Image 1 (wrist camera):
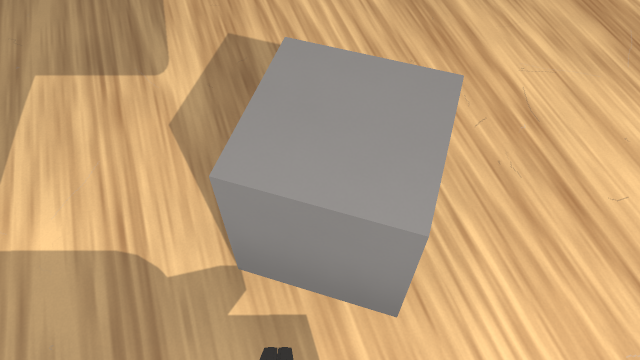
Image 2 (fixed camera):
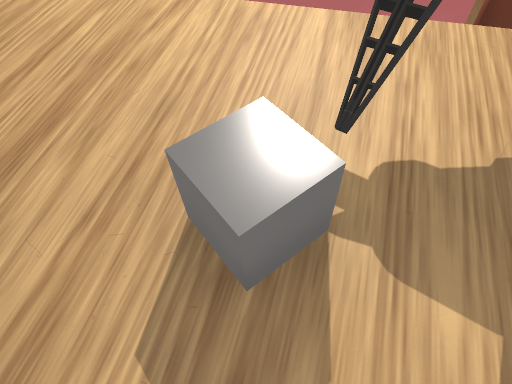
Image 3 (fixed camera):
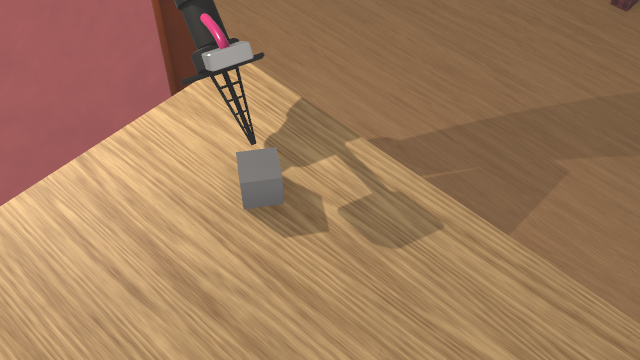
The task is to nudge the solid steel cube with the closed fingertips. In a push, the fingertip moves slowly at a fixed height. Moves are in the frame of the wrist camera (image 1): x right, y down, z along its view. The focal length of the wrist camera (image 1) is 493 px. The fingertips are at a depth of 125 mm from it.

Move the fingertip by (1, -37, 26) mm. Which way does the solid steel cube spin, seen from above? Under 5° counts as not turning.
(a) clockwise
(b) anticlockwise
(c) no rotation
a

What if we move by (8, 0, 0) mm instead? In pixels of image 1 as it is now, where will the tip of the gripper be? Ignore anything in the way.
(310, 357)
